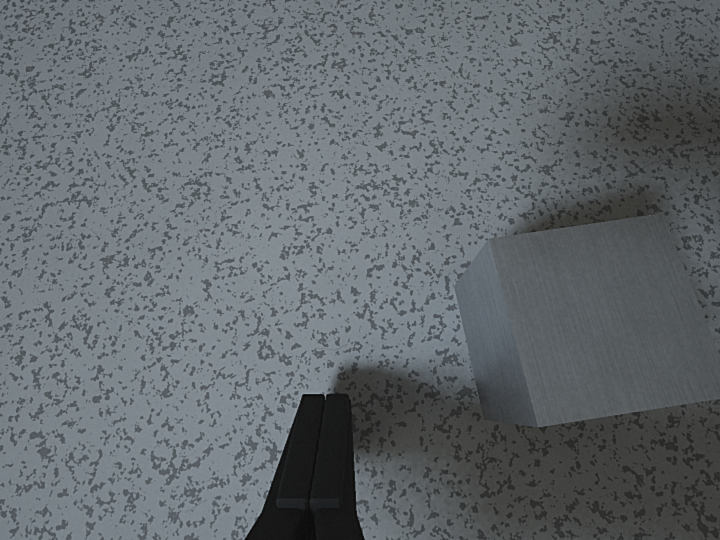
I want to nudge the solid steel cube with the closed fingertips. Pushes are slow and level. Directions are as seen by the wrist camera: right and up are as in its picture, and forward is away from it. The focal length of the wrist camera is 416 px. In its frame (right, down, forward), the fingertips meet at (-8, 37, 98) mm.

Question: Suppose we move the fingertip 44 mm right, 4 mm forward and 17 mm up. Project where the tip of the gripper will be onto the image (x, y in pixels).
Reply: (506, 352)

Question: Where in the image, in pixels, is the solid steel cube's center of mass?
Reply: (562, 328)

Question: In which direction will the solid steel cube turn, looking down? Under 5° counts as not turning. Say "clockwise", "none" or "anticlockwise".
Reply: none

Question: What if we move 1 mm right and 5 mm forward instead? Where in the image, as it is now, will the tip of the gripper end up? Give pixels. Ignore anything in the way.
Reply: (330, 419)
